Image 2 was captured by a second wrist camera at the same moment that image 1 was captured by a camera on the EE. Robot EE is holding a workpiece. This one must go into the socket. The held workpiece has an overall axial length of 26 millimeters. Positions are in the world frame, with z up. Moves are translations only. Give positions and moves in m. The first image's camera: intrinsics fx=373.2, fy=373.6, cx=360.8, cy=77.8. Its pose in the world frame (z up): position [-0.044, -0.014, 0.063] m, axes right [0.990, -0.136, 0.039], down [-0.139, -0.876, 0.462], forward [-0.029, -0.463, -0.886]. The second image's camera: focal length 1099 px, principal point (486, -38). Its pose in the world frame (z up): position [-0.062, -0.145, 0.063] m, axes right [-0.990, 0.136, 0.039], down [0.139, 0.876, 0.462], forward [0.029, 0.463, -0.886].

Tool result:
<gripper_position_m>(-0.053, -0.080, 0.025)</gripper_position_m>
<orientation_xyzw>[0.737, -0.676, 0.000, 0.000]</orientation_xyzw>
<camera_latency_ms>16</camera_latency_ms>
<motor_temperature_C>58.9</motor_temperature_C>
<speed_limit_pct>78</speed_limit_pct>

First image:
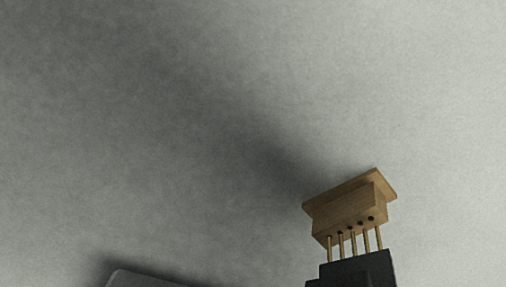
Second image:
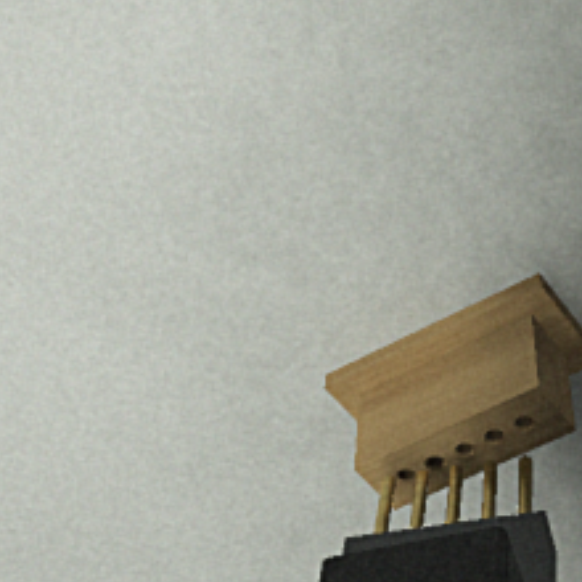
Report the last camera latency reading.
16 ms
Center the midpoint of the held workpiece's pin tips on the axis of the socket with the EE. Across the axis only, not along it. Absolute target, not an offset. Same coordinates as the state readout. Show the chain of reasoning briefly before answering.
Now at (-0.053, -0.080, 0.025)
Move by (-0.001, 0.000, 0.000)
x: -0.053 - 0.001 = -0.054
y: -0.080 + 0.000 = -0.080
z: 0.025 + 0.000 = 0.025
Answer: (-0.054, -0.080, 0.025)
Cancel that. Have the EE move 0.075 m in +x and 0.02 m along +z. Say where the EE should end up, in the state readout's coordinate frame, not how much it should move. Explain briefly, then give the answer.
Now at (-0.053, -0.080, 0.025)
Move by (0.075, 0.000, 0.020)
x: -0.053 + 0.075 = 0.022
y: -0.080 + 0.000 = -0.080
z: 0.025 + 0.020 = 0.045
Answer: (0.022, -0.080, 0.045)
